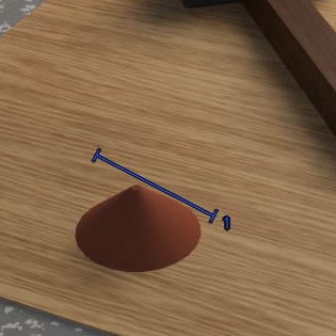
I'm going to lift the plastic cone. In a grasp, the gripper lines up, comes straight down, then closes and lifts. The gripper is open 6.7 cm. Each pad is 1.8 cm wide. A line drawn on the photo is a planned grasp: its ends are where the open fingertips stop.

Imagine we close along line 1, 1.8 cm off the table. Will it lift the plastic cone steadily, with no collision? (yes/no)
no
